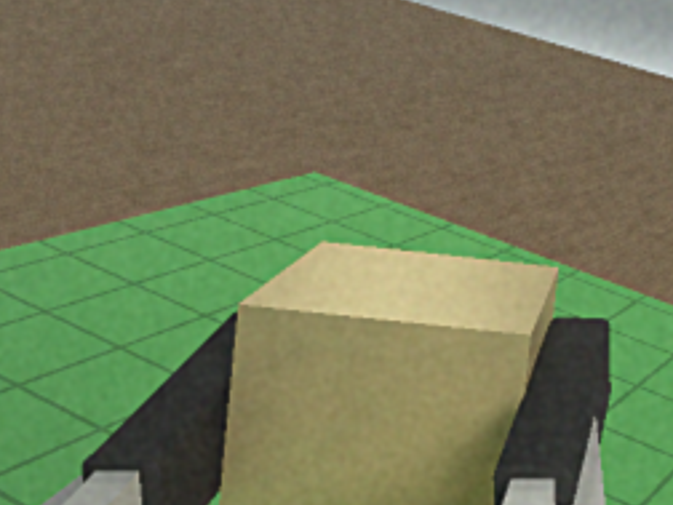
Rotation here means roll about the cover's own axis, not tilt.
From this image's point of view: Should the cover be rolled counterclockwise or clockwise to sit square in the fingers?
counterclockwise
